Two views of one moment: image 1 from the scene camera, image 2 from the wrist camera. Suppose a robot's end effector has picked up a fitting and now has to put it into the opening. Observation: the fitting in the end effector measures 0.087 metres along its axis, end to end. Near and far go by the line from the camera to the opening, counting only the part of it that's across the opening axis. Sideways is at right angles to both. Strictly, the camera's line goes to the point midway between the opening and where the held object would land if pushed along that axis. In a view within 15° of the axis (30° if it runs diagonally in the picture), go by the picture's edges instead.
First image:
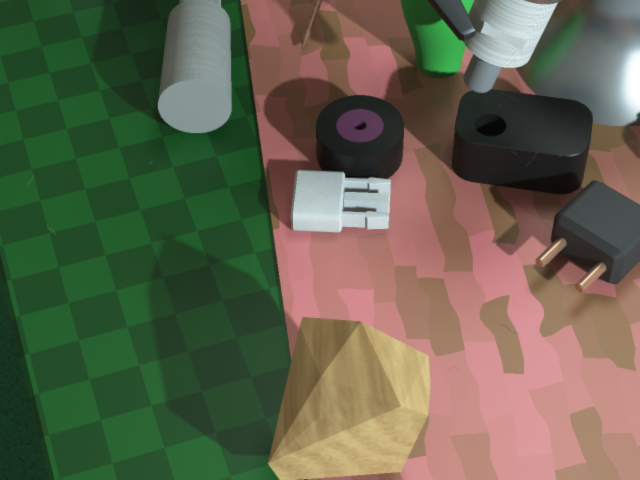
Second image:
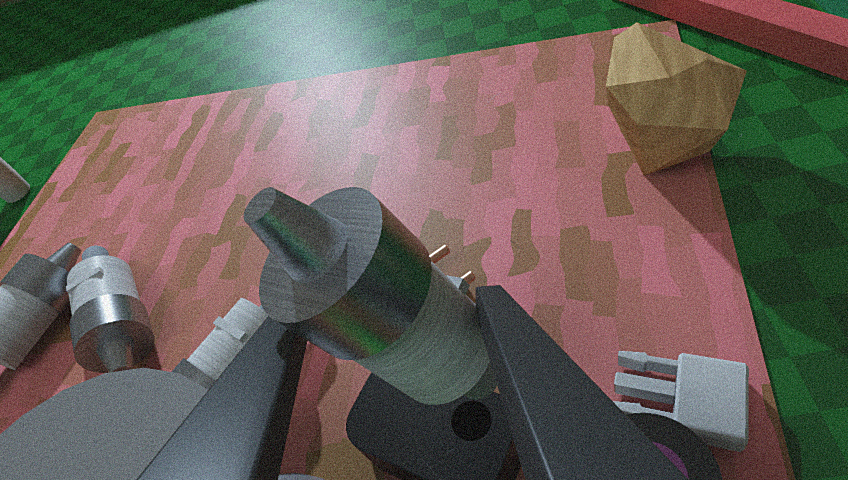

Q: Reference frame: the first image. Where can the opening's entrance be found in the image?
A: (490, 125)
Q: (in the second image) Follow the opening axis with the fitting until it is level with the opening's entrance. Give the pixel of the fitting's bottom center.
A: (496, 414)
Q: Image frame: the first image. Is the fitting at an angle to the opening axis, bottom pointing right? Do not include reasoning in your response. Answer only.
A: No
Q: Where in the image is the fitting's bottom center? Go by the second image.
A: (481, 379)
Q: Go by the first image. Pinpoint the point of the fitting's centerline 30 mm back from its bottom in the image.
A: (504, 24)
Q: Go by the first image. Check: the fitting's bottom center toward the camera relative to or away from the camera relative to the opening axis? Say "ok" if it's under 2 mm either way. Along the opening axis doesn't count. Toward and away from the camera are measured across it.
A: Toward
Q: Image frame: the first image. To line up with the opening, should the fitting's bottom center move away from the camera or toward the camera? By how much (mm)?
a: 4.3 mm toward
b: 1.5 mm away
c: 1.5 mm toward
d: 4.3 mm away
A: d
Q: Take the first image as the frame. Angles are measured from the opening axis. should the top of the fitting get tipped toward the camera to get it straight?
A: yes
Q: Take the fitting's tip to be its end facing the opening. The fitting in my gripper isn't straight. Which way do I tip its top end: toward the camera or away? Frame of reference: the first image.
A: Toward the camera.
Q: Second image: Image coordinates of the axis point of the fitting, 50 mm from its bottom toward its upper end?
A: (377, 298)
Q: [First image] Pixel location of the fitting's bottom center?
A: (476, 83)
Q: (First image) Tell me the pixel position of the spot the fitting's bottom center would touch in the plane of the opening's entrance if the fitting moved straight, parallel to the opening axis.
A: (472, 130)
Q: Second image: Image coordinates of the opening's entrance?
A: (471, 420)
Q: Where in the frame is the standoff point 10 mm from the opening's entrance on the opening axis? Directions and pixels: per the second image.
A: (464, 408)
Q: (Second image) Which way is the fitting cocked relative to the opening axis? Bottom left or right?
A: Right
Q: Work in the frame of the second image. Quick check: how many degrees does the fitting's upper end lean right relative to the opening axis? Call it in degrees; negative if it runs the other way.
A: -16
